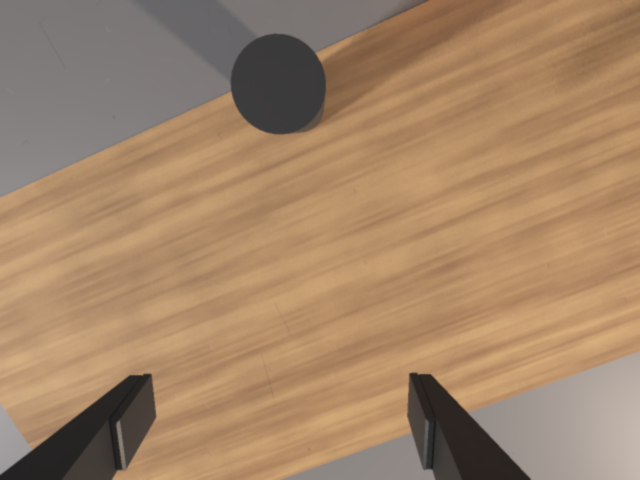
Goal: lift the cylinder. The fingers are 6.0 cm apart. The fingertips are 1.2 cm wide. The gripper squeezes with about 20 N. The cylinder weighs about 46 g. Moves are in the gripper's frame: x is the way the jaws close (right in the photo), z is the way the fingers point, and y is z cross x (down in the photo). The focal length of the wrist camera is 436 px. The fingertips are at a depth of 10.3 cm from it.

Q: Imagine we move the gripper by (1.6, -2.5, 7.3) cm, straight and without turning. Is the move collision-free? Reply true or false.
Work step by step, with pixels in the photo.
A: Path of the gripper's tip: (281, 394) to (337, 226)
Height above the table: 13.8 cm to 6.4 cm
Nothing is in the way.
Answer: true
